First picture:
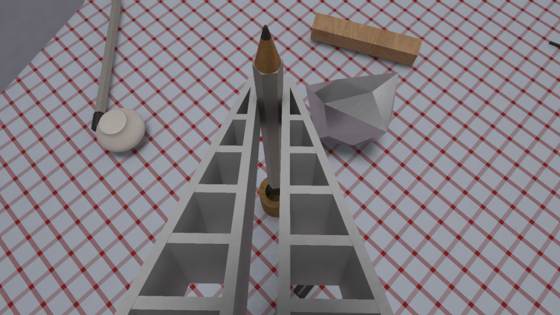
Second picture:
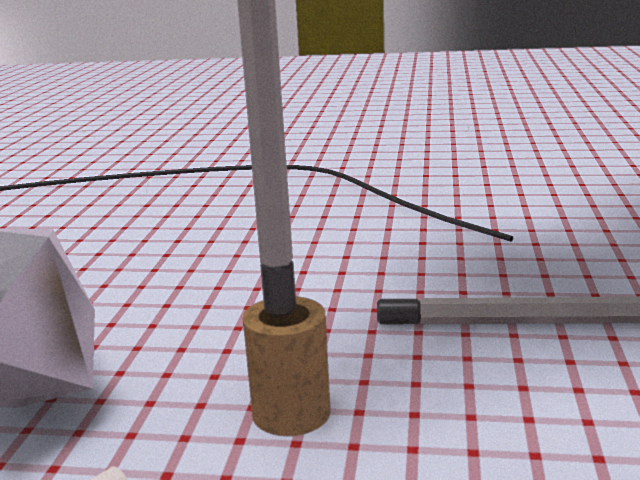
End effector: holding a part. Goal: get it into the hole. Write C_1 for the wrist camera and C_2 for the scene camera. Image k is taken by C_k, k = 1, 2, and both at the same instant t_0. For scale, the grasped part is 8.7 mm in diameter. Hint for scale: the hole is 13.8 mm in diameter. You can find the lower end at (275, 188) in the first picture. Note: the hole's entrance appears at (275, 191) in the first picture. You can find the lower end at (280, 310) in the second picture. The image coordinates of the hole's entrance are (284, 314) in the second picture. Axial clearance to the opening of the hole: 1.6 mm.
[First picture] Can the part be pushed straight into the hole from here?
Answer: Yes. It's lined up and straight, so guide it straight in.
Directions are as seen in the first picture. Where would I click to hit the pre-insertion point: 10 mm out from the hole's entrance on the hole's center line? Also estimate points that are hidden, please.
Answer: (275, 186)
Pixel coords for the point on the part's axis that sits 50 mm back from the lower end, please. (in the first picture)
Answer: (274, 162)
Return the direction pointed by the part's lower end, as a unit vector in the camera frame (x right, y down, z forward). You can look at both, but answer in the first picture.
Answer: [0.00, 0.36, 0.93]
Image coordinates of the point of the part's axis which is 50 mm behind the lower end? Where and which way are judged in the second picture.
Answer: (266, 125)
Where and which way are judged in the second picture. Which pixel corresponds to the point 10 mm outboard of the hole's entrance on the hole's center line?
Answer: (281, 280)
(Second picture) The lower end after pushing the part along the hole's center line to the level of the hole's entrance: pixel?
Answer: (280, 315)
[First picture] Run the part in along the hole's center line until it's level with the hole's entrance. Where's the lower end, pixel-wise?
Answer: (275, 189)
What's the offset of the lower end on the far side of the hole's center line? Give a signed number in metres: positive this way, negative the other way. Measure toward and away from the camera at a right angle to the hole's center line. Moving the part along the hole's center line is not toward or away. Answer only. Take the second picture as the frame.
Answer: -0.0005
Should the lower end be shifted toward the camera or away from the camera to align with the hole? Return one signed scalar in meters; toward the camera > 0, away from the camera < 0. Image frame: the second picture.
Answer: -0.0005
